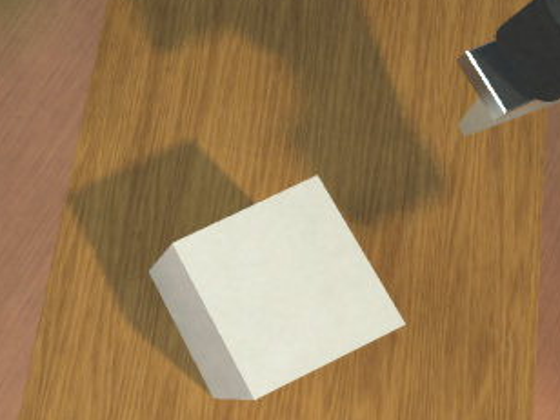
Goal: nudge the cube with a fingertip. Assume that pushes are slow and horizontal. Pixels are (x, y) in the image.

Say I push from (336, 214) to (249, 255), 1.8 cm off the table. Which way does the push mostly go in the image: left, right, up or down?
left

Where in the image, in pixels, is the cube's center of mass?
(261, 294)

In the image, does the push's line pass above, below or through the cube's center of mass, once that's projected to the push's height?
Above it

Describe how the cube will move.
It slides, and turns counterclockwise by about 25° (seen from above).
